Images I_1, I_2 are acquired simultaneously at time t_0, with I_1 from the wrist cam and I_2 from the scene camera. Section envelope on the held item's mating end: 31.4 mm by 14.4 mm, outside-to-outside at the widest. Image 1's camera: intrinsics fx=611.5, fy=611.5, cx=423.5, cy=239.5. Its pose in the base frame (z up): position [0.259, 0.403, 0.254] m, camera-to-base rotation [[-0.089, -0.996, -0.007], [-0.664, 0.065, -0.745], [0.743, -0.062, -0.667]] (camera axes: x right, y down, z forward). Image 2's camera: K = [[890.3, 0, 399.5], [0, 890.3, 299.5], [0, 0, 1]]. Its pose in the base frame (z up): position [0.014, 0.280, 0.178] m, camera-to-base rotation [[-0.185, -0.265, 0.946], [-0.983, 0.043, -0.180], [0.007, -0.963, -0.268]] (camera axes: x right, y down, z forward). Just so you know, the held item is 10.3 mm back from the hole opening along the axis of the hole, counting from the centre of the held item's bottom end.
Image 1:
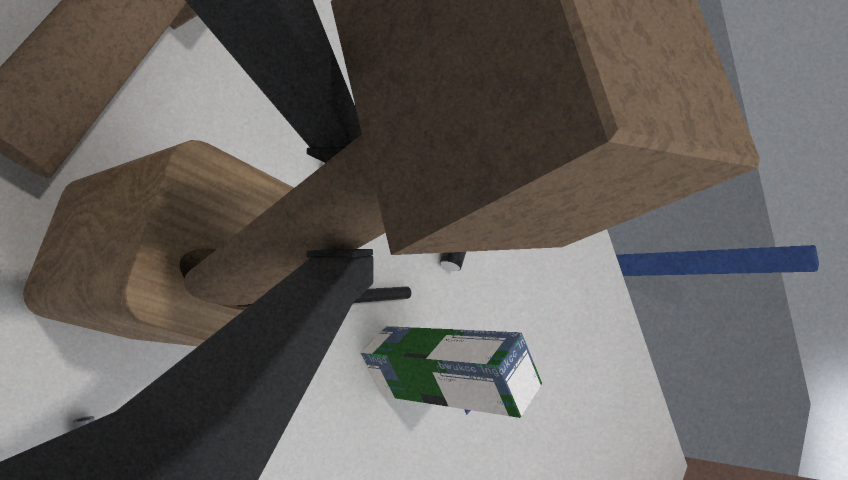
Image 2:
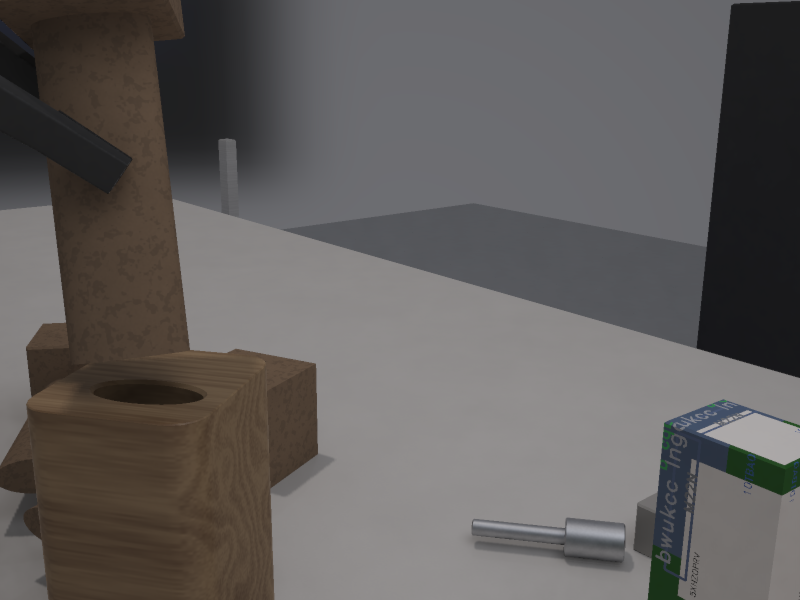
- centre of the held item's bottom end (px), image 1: x=238, y=280
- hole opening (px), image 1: x=230, y=278
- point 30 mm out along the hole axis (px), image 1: x=290, y=276
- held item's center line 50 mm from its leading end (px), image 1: x=332, y=218
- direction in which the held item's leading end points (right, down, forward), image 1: [-0.64, 0.33, 0.69]
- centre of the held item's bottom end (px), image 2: x=131, y=357
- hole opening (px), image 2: x=147, y=391
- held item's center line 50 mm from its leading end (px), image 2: x=109, y=173
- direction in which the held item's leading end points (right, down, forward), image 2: [0.12, 0.99, 0.01]
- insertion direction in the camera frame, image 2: [-0.01, 0.96, 0.27]
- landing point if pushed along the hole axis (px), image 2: x=133, y=393
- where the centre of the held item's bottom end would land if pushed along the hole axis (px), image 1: x=220, y=281
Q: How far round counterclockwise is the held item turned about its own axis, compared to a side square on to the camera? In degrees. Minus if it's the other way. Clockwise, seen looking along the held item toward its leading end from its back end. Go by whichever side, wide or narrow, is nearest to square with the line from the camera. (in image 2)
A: -11
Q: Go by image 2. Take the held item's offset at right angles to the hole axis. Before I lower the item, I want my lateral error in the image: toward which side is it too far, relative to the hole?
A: The left.
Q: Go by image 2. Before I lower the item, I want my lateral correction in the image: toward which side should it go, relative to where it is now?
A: The right.
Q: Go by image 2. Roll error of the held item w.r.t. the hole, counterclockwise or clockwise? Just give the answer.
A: counterclockwise
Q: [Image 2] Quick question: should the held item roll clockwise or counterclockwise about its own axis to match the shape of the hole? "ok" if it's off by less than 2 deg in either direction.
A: clockwise
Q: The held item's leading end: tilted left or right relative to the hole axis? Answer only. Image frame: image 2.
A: right
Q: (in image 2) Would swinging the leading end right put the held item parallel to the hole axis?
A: no
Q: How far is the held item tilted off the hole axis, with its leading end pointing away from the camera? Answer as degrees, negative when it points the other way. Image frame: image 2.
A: -17
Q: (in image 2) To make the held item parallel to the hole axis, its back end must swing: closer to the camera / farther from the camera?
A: closer
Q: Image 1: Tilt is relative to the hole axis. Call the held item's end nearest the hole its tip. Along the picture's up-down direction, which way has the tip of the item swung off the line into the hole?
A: Downward
